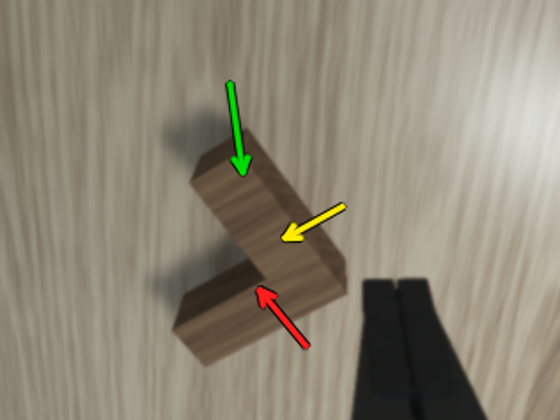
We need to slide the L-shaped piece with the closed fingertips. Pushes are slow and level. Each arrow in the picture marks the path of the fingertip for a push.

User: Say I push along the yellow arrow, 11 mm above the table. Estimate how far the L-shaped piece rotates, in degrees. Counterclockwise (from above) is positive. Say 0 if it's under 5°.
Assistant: 0
